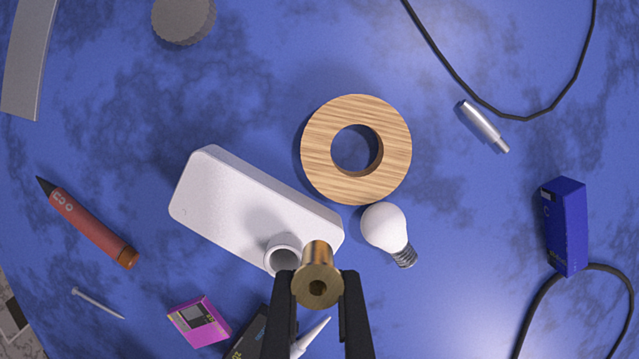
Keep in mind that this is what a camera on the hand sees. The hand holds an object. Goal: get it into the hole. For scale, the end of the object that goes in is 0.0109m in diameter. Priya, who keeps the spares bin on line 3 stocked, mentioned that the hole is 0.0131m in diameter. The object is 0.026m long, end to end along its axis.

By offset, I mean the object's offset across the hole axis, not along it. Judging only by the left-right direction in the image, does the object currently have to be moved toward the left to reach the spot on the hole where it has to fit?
Yes

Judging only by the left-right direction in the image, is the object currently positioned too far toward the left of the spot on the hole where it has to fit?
No

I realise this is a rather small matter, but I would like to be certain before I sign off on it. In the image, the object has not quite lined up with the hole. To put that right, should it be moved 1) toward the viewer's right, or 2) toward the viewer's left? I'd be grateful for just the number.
2

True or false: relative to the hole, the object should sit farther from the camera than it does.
True

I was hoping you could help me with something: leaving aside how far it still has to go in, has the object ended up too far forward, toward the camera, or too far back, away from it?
forward

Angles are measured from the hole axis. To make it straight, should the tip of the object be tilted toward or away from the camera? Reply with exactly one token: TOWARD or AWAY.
TOWARD

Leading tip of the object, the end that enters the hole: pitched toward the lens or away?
Away
